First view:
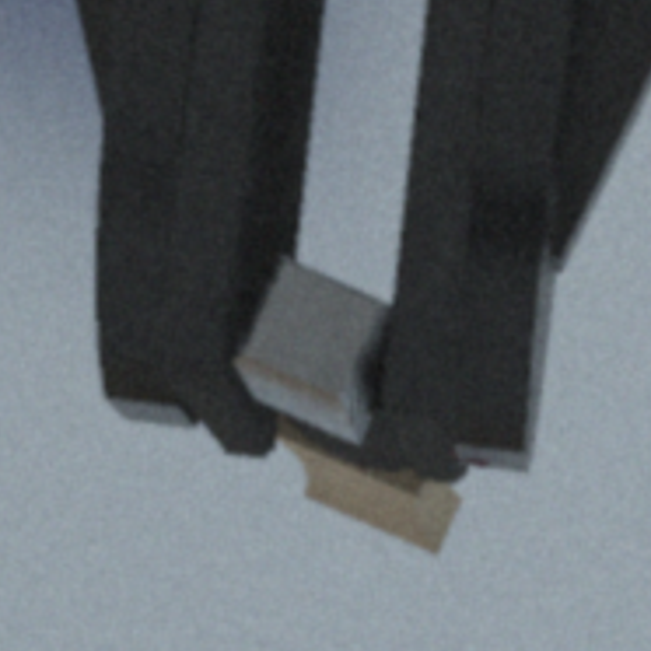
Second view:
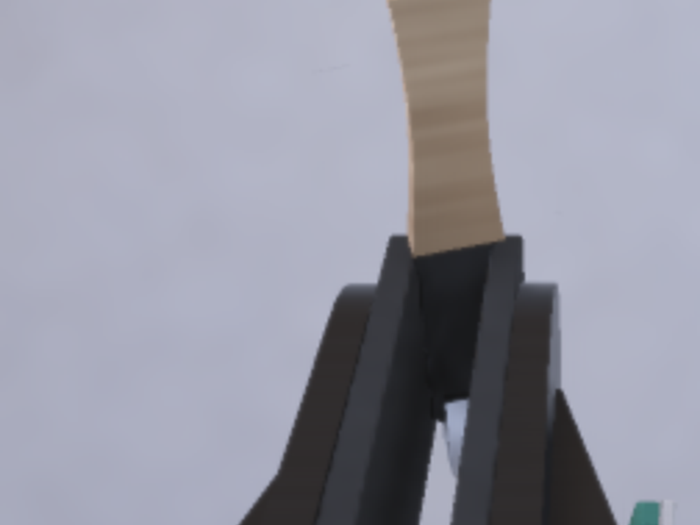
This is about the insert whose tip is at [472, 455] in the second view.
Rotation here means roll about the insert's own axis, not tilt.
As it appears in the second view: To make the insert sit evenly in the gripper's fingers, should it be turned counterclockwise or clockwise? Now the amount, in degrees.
17 deg clockwise

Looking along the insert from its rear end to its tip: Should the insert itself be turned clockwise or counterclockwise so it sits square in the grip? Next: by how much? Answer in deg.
17 deg clockwise
